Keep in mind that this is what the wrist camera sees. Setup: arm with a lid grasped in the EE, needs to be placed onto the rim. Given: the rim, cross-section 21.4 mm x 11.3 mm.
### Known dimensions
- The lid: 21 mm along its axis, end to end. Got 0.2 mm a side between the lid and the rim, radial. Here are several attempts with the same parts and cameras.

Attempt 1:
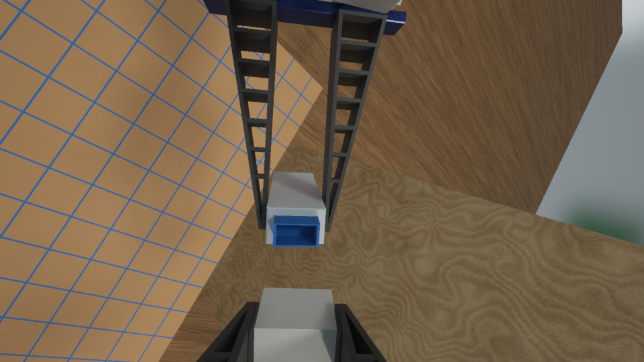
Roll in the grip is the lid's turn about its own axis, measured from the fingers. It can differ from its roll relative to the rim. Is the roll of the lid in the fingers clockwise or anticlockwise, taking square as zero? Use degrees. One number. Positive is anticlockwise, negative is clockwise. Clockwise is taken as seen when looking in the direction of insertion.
0.0
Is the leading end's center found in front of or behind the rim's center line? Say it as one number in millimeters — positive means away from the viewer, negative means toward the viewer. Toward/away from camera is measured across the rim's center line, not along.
14
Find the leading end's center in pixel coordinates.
(297, 305)
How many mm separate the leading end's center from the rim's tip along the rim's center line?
32 mm

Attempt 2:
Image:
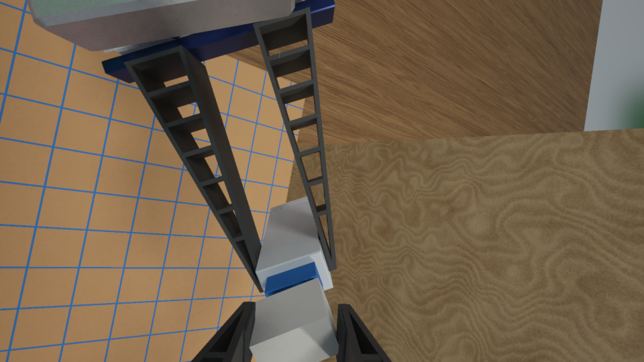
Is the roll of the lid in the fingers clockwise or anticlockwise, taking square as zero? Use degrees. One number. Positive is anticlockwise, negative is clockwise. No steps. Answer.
22.4
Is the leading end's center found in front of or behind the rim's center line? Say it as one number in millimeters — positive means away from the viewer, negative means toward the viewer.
-2
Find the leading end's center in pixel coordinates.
(293, 304)
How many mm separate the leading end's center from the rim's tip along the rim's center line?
8 mm

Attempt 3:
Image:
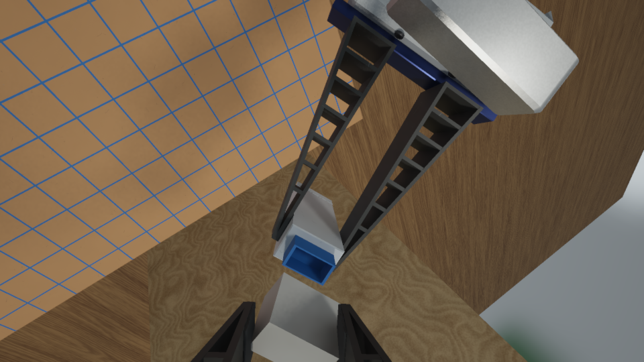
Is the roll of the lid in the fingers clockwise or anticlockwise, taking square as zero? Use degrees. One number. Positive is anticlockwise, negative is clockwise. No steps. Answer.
-29.1
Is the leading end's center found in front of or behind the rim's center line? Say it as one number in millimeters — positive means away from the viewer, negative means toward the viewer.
0
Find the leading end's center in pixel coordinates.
(302, 299)
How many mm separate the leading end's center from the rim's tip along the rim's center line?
25 mm

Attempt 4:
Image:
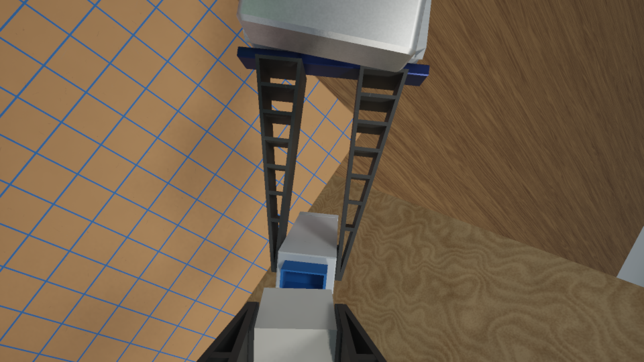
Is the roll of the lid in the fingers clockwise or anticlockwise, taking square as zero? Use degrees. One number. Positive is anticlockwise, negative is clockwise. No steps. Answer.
0.0
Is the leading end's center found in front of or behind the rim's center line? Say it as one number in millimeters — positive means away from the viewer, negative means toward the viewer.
-5
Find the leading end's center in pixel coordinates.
(297, 305)
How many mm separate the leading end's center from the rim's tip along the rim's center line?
27 mm

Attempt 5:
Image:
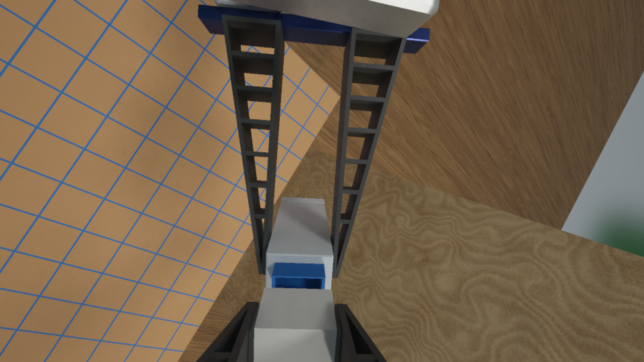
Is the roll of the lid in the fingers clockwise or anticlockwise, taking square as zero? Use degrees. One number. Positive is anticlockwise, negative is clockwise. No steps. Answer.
0.0
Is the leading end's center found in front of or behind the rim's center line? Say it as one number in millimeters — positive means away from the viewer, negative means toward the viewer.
0
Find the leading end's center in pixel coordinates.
(297, 305)
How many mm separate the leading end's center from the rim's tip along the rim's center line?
10 mm

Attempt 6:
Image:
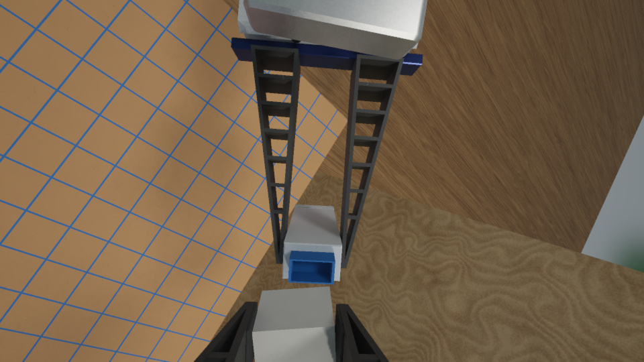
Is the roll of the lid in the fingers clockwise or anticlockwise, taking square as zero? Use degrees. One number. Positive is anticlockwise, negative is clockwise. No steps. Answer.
5.9
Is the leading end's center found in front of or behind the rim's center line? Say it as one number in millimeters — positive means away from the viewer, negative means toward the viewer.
0
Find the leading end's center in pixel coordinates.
(297, 305)
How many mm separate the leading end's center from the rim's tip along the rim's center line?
29 mm

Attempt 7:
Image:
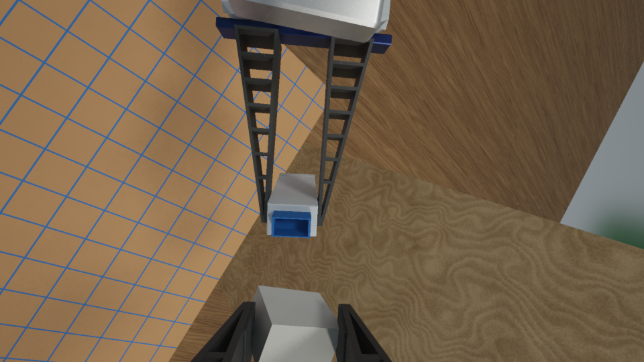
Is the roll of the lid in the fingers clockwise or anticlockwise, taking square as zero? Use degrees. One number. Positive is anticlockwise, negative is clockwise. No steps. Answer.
-17.5
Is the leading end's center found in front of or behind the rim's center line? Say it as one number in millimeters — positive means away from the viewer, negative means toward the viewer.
7
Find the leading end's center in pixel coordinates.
(283, 306)
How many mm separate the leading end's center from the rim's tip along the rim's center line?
58 mm

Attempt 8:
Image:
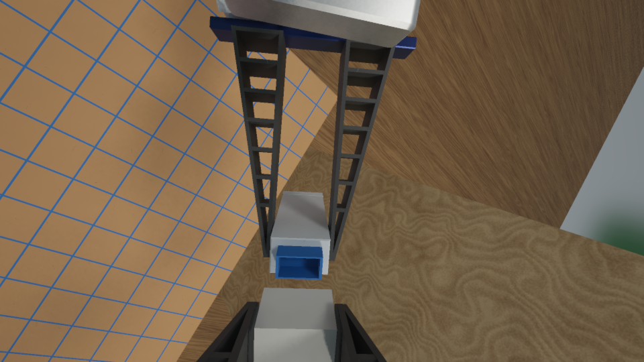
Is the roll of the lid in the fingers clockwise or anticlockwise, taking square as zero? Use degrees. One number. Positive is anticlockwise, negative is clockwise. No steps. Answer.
0.0
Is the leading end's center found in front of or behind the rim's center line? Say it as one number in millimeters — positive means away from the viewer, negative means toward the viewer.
0
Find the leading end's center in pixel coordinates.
(297, 305)
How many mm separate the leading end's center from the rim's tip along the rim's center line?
27 mm
